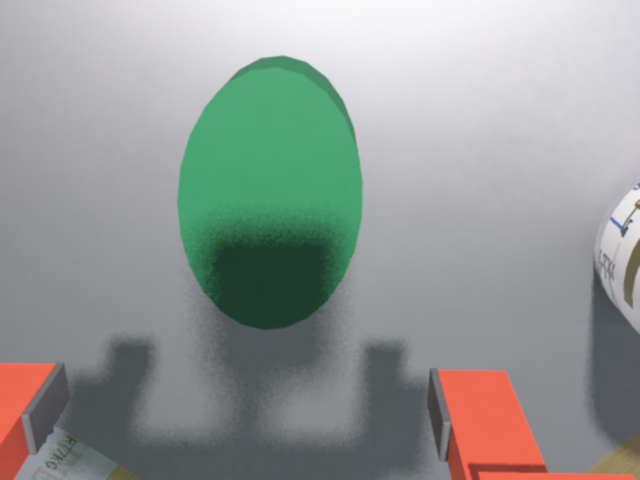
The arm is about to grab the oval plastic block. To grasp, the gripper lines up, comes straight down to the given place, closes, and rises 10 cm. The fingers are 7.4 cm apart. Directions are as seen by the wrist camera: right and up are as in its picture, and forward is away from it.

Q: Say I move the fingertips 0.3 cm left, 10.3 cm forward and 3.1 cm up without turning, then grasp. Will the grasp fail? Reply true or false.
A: false

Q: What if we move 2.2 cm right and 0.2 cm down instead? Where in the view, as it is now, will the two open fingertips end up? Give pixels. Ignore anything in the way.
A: [175, 391] and [536, 396]

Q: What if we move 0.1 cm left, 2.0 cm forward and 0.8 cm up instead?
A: [97, 327] and [410, 331]
